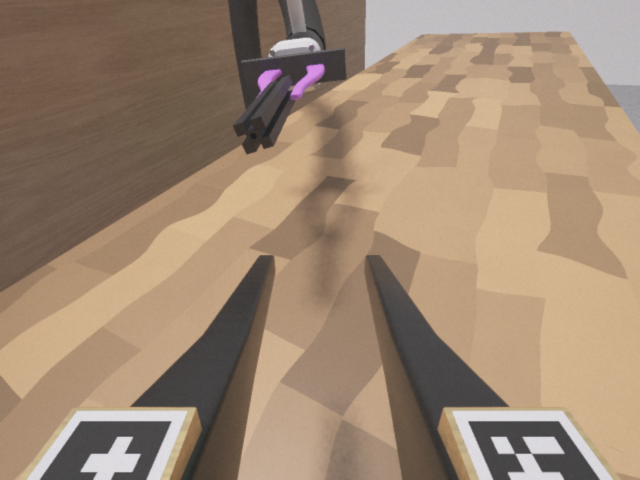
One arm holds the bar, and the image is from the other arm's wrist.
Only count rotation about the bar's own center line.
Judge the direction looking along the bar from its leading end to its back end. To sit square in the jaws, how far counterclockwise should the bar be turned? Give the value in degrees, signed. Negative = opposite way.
-11.7

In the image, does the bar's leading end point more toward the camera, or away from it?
toward

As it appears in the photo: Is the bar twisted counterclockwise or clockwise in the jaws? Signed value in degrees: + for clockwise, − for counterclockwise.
-11.7
